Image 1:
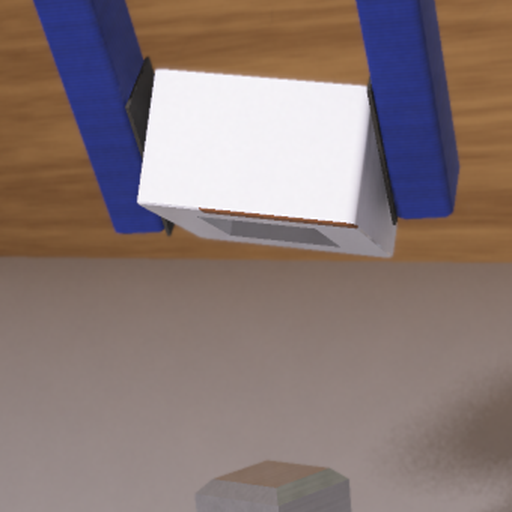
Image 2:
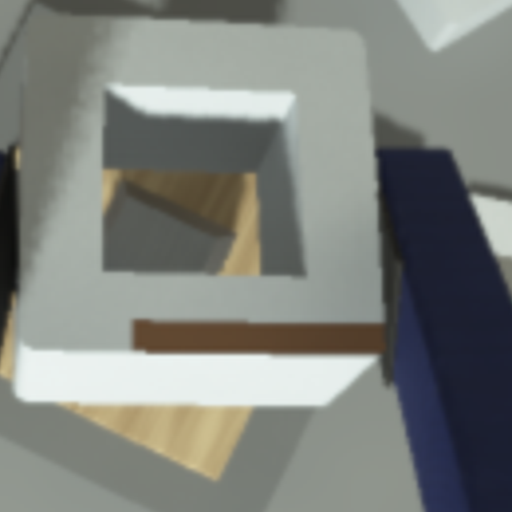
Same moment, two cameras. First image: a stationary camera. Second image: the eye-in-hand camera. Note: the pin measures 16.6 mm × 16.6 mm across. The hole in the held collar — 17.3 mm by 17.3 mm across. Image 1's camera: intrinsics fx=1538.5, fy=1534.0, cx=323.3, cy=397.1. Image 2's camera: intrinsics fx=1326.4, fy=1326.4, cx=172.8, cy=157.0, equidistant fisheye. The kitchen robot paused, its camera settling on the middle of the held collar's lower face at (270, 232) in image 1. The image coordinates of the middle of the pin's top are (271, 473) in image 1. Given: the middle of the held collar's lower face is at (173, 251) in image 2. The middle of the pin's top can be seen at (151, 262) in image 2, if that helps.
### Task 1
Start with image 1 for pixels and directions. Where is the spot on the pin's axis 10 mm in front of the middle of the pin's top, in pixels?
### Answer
(266, 408)

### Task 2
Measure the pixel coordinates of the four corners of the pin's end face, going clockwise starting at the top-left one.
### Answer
(212, 479), (267, 460), (329, 467), (275, 487)

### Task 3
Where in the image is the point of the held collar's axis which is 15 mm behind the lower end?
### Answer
(284, 130)

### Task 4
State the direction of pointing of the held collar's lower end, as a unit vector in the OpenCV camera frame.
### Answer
[-0.13, 0.99, -0.02]

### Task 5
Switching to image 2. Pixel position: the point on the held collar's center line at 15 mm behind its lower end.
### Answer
(196, 195)

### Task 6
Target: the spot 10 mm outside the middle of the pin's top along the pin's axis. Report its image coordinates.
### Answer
(148, 256)

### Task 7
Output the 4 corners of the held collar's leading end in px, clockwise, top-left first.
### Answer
(20, 103), (317, 115), (335, 405), (12, 401)

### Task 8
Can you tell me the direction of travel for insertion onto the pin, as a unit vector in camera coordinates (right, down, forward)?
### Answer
[0.01, 0.15, 0.99]

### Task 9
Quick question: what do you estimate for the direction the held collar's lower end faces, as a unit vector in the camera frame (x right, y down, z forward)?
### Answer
[-0.14, 0.40, 0.91]

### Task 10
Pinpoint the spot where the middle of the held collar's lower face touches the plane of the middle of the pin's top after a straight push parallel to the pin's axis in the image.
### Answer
(177, 274)

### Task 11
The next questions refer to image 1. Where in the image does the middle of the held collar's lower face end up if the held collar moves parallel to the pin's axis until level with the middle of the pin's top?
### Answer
(289, 475)

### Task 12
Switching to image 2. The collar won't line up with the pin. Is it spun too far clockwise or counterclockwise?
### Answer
It's spun 26° too far counterclockwise.

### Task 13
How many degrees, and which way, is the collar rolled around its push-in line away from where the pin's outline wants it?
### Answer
26° counterclockwise.

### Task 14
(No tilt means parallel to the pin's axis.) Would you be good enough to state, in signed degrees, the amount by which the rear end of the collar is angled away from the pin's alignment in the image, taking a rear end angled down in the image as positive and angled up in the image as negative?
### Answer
-15°

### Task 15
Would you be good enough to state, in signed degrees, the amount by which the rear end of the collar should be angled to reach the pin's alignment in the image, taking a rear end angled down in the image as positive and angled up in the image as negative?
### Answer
+15°

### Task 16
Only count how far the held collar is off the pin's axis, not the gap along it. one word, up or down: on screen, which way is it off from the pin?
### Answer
down

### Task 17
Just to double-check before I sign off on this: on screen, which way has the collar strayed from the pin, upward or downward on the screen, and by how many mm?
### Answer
Downward, 2 mm

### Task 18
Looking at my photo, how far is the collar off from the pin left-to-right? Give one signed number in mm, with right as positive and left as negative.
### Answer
+3 mm

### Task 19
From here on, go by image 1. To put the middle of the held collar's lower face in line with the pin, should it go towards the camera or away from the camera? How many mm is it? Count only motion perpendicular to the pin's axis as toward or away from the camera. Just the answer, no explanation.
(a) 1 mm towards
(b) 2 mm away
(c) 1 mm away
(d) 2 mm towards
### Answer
b

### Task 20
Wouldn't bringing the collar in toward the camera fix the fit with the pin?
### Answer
No
